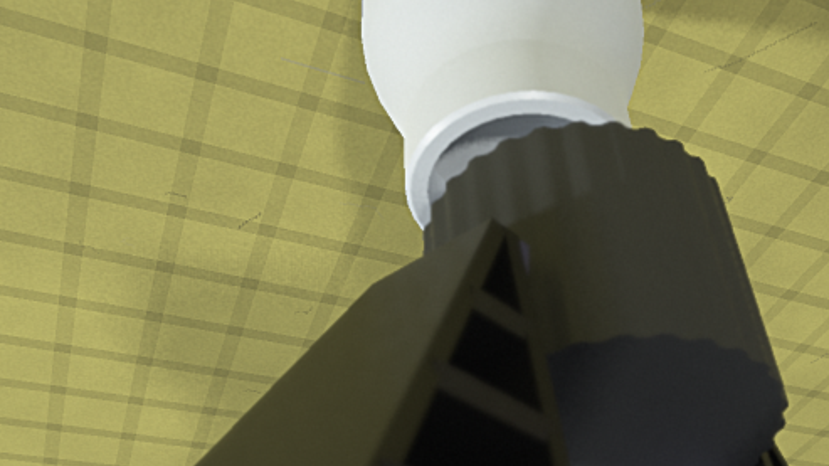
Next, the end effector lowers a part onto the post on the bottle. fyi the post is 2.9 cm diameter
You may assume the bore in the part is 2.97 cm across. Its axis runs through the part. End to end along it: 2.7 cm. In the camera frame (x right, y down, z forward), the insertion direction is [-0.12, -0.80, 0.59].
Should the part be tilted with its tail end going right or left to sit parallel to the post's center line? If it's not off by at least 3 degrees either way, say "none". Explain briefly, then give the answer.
Leading end at [574, 240]
20 mm back along its center line: [601, 385]
If it were straight, that would be at [599, 386]
The difference has a component of 1.5 px right
At about 9.98 px/mm, that's 1.5 / 9.98 = 0.2 mm
Its tail end leans asin(0.2 / 20) = 1° that way, so its leading end points left
Final answer: none
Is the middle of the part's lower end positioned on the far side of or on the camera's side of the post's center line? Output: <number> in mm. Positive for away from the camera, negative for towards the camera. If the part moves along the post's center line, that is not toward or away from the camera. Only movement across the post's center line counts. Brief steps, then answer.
Leading end at [574, 240], post at [524, 190]
Gap along the axis ≈ 11.9 mm
Pushed straight on, it lands at [562, 168]
Its miss has a component of 16.2 px towards the camera
Scale that way ≈ 6.06 px/mm
Offset = 16.2 / 6.06 = 2.7 mm
Final answer: -2.7
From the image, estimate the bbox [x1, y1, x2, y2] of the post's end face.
[410, 99, 636, 266]
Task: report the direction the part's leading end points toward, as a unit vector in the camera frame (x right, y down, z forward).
[-0.12, -0.79, 0.60]
